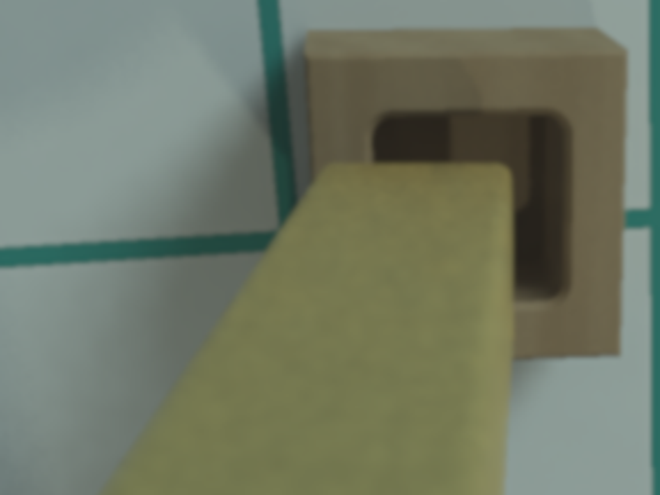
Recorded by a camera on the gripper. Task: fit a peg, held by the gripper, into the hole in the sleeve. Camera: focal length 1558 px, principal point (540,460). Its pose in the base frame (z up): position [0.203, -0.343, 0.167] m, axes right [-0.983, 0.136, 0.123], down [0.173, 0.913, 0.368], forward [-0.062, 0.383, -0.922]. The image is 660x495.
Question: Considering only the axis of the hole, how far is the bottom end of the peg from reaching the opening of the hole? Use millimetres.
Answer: Can't tell exactly when looking along the axis: probably 0 to 15 mm. A side view would settle it.
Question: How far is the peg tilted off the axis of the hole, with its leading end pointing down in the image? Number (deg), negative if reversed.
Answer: 0.4
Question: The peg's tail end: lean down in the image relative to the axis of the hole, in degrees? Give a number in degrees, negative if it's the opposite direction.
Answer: -0.4
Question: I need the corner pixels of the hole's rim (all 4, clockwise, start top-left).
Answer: (370,118), (566,114), (564,302), (377,308)
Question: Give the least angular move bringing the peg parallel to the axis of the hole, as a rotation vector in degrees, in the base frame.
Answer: [-1, -7, 0]
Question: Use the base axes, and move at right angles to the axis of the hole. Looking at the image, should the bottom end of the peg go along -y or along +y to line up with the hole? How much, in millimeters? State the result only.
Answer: -y, 1 mm
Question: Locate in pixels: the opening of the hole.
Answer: (470,213)
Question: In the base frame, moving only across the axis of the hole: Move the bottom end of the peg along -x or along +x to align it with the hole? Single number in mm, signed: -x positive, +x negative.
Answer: 6
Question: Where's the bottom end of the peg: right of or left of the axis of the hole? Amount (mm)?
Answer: Left, 6 mm
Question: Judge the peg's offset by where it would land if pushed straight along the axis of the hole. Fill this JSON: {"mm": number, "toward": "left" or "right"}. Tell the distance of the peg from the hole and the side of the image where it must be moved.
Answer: {"mm": 6, "toward": "right"}
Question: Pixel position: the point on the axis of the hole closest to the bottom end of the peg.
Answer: (480,240)
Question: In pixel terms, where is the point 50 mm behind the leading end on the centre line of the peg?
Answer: (357,459)
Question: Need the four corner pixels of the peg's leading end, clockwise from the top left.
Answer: (329,171), (502,171), (504,337), (337,337)
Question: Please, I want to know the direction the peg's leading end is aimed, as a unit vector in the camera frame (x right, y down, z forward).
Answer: [0.00, -0.36, 0.93]
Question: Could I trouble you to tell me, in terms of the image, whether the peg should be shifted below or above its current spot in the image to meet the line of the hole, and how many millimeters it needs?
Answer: Above, 1 mm
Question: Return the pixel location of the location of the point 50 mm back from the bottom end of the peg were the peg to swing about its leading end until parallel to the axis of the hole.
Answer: (460,462)
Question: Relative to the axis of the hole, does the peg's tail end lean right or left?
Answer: Left
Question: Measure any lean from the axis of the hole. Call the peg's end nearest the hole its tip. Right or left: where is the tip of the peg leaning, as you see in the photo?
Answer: right
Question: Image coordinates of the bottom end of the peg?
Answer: (418,256)
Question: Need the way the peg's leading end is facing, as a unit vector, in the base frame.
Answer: [-0.12, 0.02, -0.99]
